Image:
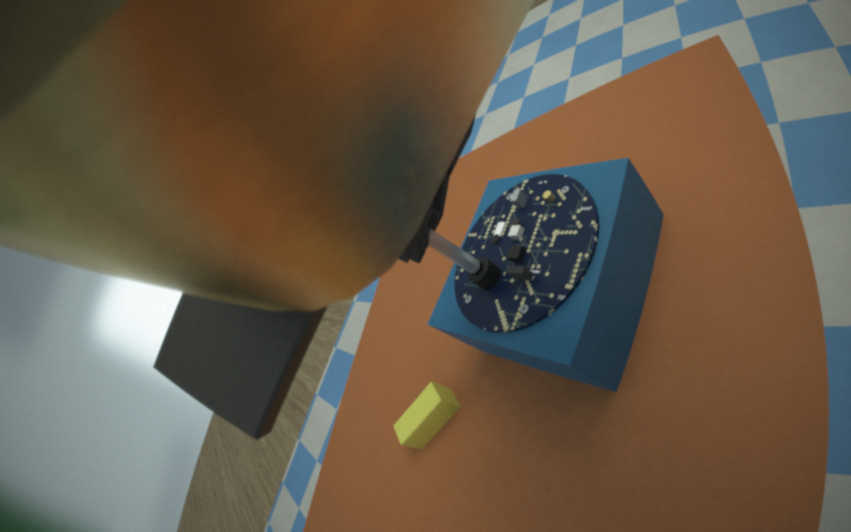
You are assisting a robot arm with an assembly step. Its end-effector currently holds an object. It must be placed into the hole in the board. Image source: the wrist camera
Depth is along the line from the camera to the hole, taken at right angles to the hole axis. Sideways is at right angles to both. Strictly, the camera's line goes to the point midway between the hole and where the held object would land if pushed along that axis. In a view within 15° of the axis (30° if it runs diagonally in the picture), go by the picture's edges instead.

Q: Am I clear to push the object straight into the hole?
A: No. Twist the object 3° anticlockwise, as seen from its tail end. Then push it straight in.
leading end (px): (475, 267)
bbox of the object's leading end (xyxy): [471, 262, 479, 273]
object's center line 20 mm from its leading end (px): (446, 248)
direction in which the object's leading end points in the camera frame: [0.74, 0.45, 0.50]
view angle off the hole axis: 53°
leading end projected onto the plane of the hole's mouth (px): (477, 268)
